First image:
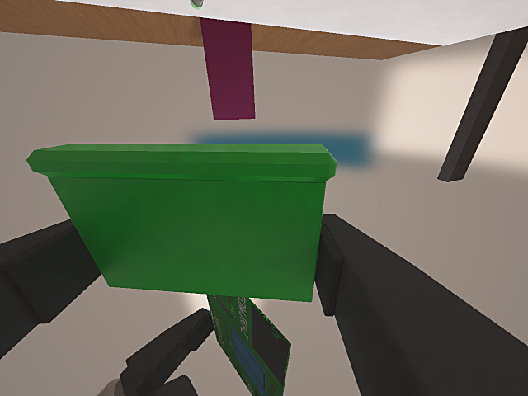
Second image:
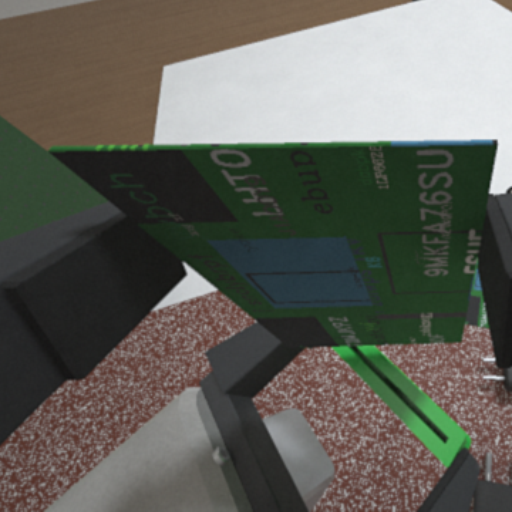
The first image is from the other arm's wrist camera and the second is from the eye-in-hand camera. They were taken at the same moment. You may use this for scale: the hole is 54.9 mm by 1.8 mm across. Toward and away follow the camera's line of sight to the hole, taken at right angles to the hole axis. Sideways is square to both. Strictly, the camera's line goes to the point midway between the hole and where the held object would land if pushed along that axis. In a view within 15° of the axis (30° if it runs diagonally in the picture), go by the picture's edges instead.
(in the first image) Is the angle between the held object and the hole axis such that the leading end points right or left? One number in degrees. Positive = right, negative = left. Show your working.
Leading end at (230,280)
50 mm back along its center line: (239,349)
If it were straight, that would be at (242,357)
The difference has a component of 1.9 px left
At about 2.29 px/mm, that's 1.9 / 2.29 = 0.8 mm
Its back end leans asin(0.8 / 50) = 1° that way, so its leading end points right
Answer: 1
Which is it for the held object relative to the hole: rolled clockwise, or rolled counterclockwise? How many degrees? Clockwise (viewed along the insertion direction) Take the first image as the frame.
40° counterclockwise
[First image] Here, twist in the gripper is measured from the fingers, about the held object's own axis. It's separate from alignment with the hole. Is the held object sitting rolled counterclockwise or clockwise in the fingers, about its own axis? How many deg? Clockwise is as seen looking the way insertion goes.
0°
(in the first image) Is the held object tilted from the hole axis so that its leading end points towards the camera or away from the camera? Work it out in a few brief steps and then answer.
Leading end at (230,280)
50 mm back along its center line: (239,349)
If it were straight, that would be at (242,357)
The difference has a component of 8.7 px away from the camera
At about 2.35 px/mm, that's 8.7 / 2.35 = 3.7 mm
Its back end leans asin(3.7 / 50) = 4° that way, so its leading end points towards the camera
Answer: towards
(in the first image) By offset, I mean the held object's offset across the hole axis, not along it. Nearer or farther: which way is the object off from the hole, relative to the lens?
Farther
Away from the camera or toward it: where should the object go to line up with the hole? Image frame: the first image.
Toward it
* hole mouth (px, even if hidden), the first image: (210,281)
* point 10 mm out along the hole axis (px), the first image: (215,302)
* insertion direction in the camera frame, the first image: [-0.01, -0.90, -0.44]
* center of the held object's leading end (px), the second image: (376,344)
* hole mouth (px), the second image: (377,371)
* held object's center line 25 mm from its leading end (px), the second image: (362,316)
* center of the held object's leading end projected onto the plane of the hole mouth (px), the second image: (379,347)
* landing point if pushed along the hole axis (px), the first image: (229,269)
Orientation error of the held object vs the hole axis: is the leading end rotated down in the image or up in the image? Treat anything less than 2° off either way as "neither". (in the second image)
neither
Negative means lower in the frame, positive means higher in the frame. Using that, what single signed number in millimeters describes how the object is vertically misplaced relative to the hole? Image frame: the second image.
+6.8 mm
